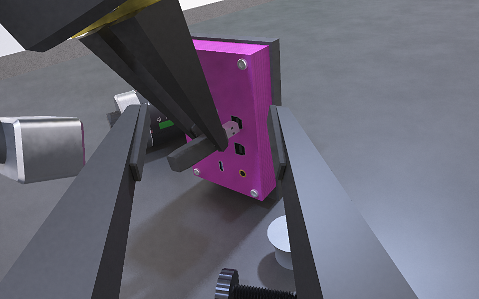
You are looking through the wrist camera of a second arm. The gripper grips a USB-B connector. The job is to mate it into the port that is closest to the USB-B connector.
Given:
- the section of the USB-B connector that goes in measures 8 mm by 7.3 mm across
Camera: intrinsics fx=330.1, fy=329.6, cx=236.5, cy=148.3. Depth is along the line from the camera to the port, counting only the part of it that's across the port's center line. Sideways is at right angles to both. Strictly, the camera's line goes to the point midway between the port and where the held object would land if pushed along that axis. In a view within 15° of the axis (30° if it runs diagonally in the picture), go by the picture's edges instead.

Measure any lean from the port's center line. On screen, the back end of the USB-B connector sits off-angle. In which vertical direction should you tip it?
Down

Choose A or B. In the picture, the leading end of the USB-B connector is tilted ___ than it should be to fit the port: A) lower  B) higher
A

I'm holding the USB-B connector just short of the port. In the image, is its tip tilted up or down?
Down

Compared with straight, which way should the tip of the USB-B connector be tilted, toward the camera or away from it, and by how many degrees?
Away from the camera, 5°

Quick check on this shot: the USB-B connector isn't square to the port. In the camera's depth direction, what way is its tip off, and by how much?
Toward the camera, 5°

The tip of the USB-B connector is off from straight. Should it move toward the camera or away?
away

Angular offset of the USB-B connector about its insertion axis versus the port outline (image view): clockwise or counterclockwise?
counterclockwise

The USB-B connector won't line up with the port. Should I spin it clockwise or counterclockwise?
Spin it 13° clockwise.

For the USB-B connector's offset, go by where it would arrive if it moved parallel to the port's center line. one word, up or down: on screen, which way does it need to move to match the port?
up

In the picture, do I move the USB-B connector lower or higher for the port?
Move it higher in the picture.

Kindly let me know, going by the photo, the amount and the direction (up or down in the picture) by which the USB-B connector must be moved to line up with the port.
Up, 1.3 mm
